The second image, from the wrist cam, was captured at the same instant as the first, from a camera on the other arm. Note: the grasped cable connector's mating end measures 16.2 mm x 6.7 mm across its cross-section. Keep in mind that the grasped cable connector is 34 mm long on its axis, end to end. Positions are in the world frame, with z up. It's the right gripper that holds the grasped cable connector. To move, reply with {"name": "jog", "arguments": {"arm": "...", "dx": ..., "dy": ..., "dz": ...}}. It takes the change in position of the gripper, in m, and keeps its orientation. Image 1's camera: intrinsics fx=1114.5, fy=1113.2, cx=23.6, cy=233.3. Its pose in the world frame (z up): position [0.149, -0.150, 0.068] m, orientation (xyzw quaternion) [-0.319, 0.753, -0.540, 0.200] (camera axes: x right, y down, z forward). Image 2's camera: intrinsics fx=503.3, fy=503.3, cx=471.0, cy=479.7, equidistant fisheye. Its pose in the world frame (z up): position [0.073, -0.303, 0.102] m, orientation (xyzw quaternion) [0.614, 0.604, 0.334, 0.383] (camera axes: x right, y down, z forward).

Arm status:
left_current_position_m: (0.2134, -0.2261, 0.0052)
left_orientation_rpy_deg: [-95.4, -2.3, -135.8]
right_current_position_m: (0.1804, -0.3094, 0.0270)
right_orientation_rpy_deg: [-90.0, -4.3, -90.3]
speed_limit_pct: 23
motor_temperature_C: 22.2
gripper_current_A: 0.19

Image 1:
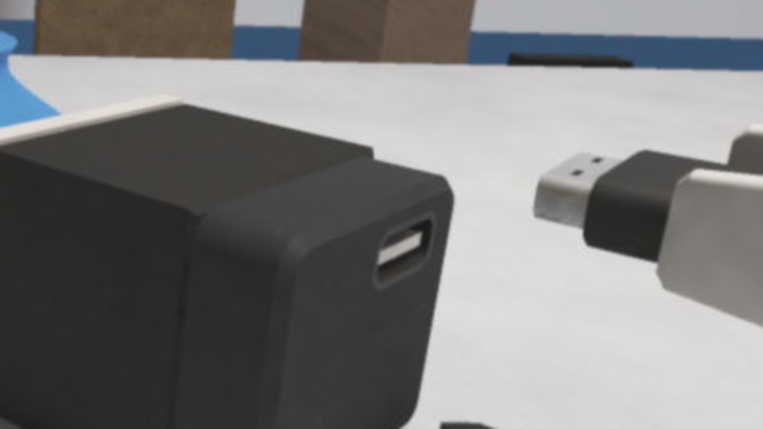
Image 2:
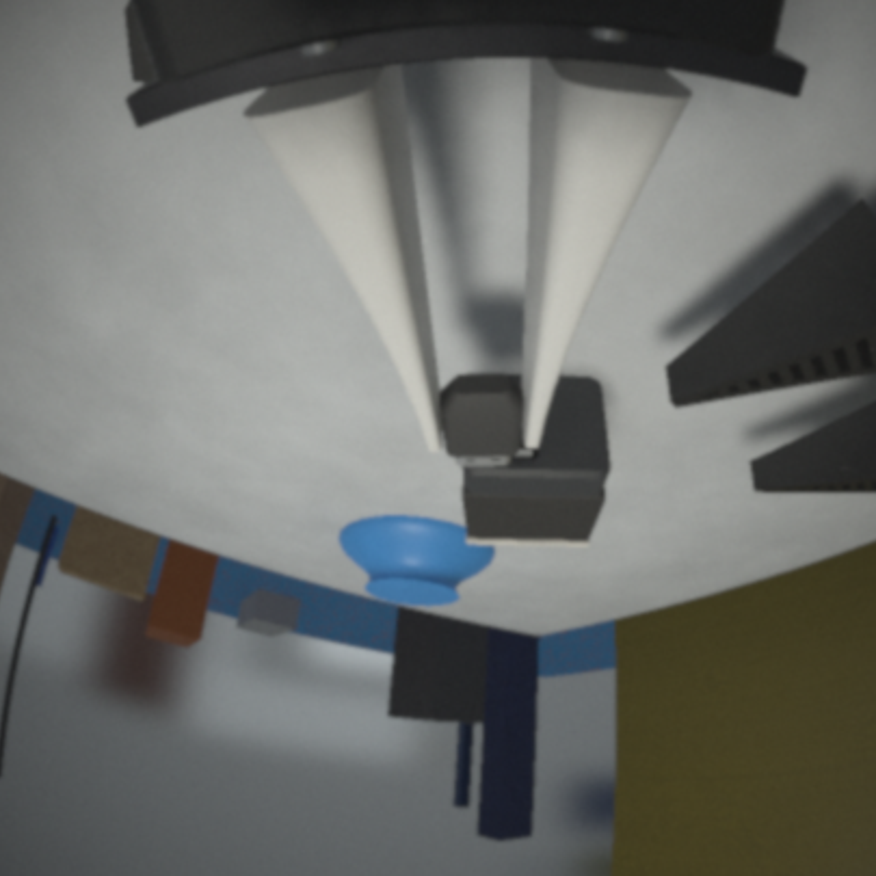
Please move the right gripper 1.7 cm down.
{"name": "jog", "arguments": {"arm": "right", "dx": 0.0000, "dy": 0.0000, "dz": -0.0170}}
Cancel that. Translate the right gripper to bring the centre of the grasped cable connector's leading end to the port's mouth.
{"name": "jog", "arguments": {"arm": "right", "dx": 0.0162, "dy": 0.0091, "dz": -0.0124}}
